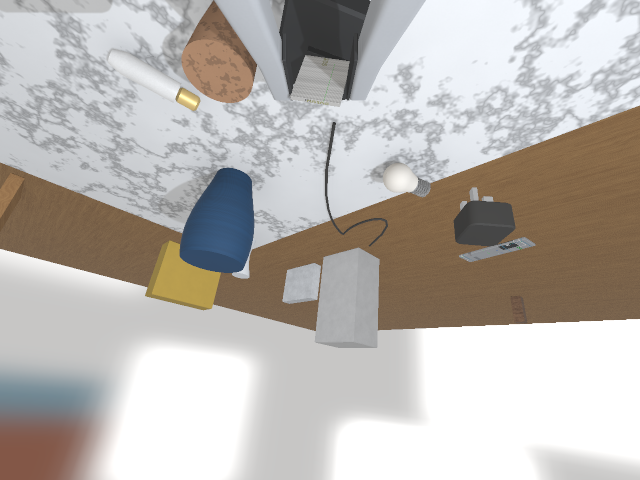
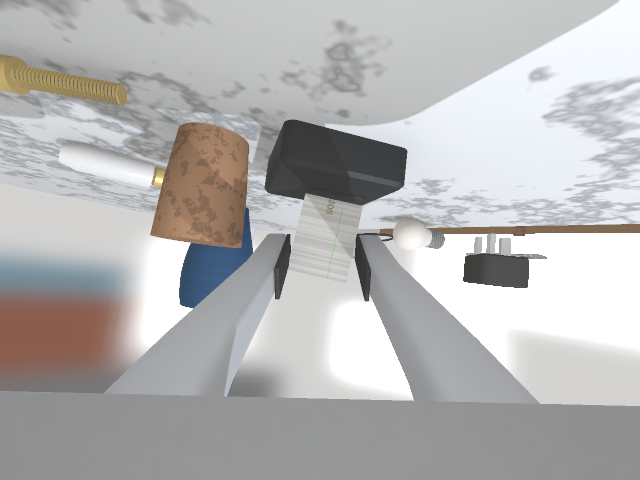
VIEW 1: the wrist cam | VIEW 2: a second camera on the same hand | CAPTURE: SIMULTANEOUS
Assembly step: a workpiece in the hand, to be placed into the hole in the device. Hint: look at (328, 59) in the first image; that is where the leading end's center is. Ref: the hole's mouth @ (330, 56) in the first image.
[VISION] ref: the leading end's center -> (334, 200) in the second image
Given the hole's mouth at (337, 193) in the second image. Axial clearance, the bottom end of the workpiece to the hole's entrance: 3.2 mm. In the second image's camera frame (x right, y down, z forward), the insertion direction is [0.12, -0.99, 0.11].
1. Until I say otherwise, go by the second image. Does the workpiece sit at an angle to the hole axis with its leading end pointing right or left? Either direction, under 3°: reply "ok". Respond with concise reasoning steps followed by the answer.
Leading end at (334, 200)
30 mm back along its center line: (317, 271)
If it were straight, that would be at (325, 272)
The difference has a component of 8.0 px left
At about 2.5 px/mm, that's 8.0 / 2.5 = 3.2 mm
Its rear end leans asin(3.2 / 30) = 6° that way, so its leading end points right
=> Right
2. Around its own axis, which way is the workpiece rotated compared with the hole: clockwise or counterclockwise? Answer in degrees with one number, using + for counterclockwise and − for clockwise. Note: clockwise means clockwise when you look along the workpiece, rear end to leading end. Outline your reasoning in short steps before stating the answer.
Across its leading end, its midline runs from (305, 193) to (362, 206)
Matched to the hole, that would run from (306, 191) to (360, 208)
So it's rolled about 17° counterclockwise
=> +17
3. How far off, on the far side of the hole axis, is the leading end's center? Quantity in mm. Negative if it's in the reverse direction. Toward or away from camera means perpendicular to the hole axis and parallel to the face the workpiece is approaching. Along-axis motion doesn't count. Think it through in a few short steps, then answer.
The second image: leading end at (334, 200), hole at (337, 193)
The first image: leading end at (328, 59), hole at (330, 56)
Let g be the gap along the axis, d the offset away from the second image's camera, and s the offset to the right in the second image
s ≈ -1.1 mm
In the second image it looks 3.0 mm out along the axis: 0.97 g + 0.26 d = 3.0
In the first image it looks 1.6 mm out along the axis: 0.57 g + 0.82 d - 0.09 s = 1.6
Solving: g = 3.2 mm, d = -0.4 mm
=> -0.4
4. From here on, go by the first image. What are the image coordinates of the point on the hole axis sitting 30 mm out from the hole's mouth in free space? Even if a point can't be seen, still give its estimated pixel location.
(325, 97)
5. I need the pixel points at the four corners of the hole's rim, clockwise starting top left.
(308, 46), (353, 62), (351, 66), (307, 50)
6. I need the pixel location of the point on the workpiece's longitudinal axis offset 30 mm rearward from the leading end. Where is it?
(315, 98)
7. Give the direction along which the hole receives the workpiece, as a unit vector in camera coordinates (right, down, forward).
[0.10, -0.90, 0.42]
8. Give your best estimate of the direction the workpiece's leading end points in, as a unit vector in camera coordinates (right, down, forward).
[0.21, -0.87, 0.44]
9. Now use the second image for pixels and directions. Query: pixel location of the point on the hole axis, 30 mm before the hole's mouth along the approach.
(328, 265)
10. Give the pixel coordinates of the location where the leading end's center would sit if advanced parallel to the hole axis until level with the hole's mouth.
(335, 192)
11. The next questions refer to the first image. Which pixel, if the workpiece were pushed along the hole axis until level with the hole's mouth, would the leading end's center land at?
(328, 55)
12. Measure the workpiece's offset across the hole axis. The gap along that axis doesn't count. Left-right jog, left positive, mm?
-1.1 mm
